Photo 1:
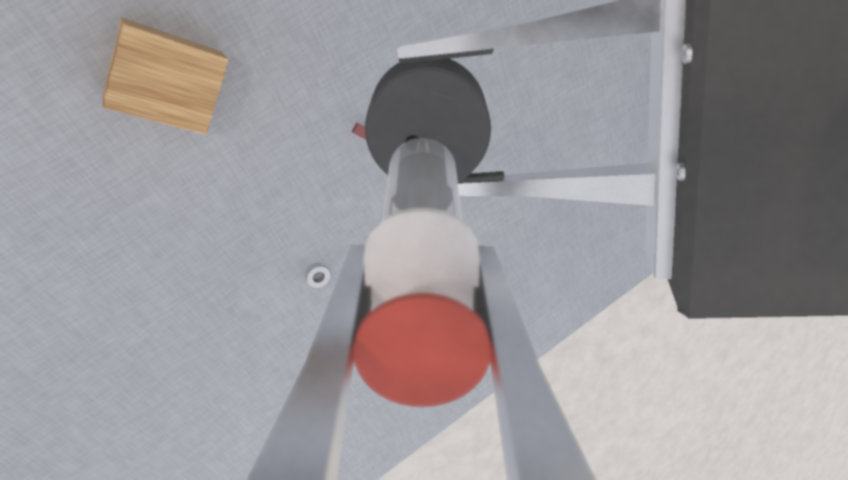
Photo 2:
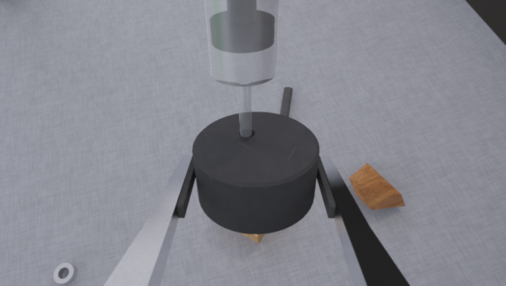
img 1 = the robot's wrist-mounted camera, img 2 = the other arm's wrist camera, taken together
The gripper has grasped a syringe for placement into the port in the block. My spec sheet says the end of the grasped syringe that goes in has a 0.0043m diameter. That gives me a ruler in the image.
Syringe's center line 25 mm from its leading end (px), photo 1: (422, 174)
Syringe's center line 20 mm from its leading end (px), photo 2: (244, 76)
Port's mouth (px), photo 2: (247, 133)
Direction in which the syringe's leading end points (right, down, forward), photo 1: [-0.01, -0.46, 0.89]
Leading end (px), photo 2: (245, 134)
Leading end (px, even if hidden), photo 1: (422, 144)
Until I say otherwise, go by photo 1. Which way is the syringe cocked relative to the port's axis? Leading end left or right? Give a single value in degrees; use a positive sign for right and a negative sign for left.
-1
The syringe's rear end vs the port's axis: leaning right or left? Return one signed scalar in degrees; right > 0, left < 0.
1
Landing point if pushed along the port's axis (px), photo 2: (246, 138)
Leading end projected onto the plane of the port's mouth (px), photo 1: (422, 142)
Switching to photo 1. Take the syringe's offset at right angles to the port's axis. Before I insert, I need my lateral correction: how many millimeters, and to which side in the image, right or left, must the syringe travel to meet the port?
3.1 mm, left
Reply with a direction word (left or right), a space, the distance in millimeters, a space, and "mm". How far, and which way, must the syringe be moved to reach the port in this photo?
left 3.1 mm
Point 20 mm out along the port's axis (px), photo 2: (245, 76)
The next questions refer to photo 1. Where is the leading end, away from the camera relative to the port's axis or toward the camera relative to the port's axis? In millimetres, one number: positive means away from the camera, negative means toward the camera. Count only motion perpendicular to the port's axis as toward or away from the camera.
-0.3
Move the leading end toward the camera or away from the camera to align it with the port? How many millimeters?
0.3 mm away
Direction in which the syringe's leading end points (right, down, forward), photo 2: [0.01, 0.81, 0.58]
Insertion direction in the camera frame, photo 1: [0.00, -0.46, 0.89]
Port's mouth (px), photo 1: (412, 142)
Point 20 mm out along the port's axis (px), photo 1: (410, 165)
